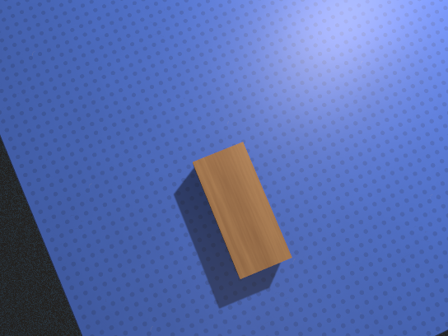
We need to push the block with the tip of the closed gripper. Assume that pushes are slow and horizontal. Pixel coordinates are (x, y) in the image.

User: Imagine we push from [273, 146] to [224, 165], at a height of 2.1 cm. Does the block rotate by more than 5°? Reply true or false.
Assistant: true
